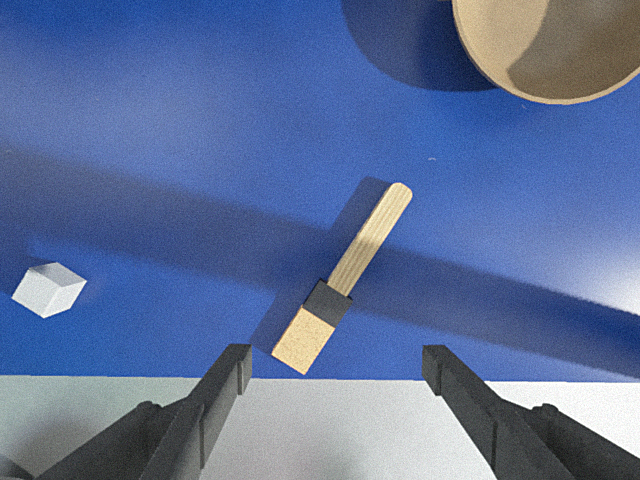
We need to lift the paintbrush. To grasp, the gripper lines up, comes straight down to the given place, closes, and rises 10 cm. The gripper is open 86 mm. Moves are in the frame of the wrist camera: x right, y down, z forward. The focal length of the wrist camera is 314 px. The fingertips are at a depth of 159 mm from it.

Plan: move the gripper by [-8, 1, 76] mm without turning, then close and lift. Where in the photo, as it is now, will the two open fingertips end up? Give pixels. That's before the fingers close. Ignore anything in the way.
[263, 322] and [378, 322]

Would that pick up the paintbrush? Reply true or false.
false

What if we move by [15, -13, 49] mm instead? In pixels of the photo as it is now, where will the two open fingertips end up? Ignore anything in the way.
[291, 311] and [420, 312]

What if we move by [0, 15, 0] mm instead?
[252, 388] and [421, 388]

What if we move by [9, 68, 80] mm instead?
[286, 407] and [399, 408]

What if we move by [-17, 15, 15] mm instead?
[227, 376] and [382, 377]

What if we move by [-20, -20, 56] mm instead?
[239, 298] and [365, 299]

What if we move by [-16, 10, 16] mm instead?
[230, 366] and [384, 367]

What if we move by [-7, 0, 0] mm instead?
[238, 358] and [408, 359]

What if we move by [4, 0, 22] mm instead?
[267, 344] and [416, 345]
